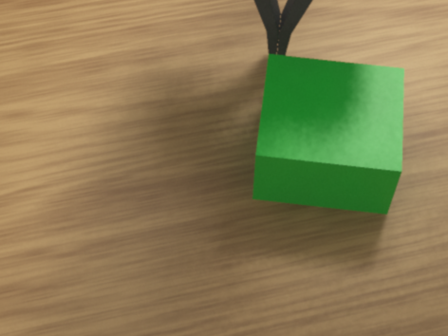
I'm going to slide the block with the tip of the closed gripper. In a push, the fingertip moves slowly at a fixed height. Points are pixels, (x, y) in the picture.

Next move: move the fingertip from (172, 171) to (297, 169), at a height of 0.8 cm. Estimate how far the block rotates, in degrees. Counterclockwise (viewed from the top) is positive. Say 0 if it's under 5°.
13
